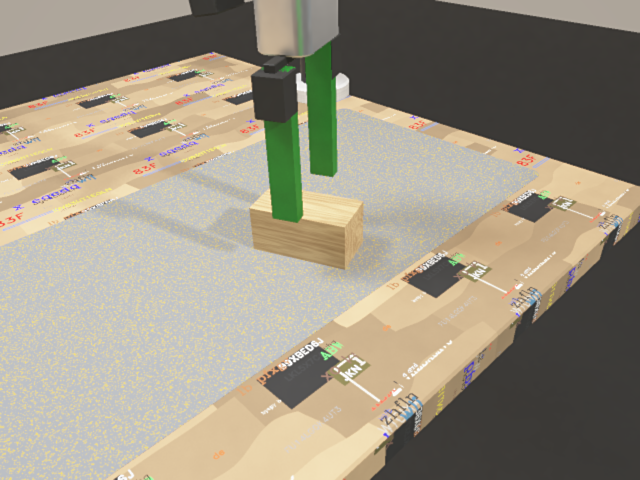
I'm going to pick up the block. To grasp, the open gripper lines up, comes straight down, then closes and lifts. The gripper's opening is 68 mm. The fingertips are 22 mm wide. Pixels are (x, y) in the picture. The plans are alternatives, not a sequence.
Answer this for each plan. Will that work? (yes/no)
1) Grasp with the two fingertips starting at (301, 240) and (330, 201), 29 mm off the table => yes
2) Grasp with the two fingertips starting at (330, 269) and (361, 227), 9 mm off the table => yes
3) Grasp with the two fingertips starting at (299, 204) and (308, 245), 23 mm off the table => yes
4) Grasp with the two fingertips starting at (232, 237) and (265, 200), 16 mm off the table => no
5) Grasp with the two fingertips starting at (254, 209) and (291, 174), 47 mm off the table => no
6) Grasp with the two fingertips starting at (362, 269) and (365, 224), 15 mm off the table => no
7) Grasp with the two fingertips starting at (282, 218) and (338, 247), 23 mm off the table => no
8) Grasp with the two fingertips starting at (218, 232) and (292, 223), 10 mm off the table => no
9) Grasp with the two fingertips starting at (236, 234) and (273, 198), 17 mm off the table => no
